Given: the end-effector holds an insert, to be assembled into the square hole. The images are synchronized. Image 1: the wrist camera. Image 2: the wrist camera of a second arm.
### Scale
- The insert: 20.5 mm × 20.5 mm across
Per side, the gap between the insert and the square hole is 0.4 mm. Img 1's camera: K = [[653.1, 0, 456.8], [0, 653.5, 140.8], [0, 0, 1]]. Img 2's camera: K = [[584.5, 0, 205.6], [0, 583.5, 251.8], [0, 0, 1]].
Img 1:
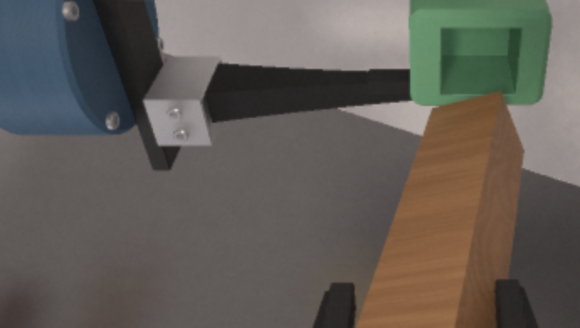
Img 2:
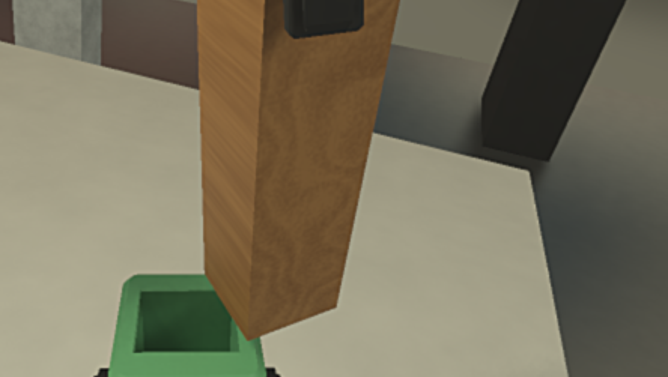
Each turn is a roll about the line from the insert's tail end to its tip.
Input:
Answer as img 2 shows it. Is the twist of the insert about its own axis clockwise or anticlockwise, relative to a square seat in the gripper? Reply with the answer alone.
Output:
Anticlockwise
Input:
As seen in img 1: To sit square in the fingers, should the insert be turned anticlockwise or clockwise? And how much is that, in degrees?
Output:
22 degrees clockwise
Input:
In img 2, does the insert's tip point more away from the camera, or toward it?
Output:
Away
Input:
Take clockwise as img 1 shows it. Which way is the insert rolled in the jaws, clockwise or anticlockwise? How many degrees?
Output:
22 degrees anticlockwise
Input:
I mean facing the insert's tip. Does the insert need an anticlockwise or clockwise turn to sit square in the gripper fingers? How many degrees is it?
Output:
22 degrees anticlockwise
